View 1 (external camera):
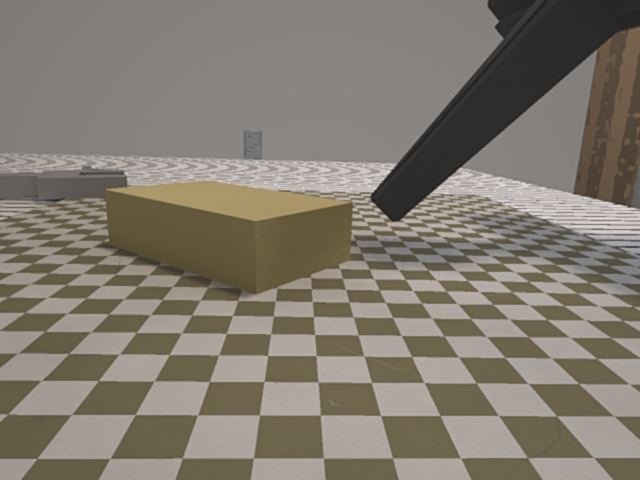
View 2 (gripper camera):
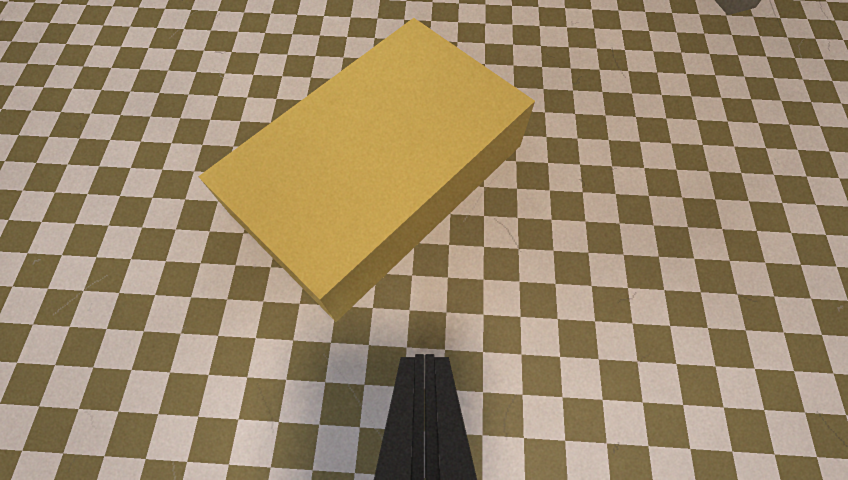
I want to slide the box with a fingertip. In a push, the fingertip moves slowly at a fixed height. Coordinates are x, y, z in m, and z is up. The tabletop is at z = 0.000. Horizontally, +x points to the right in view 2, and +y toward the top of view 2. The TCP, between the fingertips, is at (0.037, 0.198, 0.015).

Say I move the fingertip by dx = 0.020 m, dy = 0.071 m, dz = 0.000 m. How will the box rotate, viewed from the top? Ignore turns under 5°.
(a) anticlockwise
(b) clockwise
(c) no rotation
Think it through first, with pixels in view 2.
The push goes from (424, 378) to (488, 137).
In view 2, it goes mostly up.
The center of mass is at (377, 159). Projected to the push's height, it's at (376, 152).
The push's line passes right of the center of mass.
Pushing up, right of the center of mass, turns it counterclockwise.
Answer: a

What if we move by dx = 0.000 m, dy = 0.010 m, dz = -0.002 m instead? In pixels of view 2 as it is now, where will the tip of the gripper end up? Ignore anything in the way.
(424, 339)
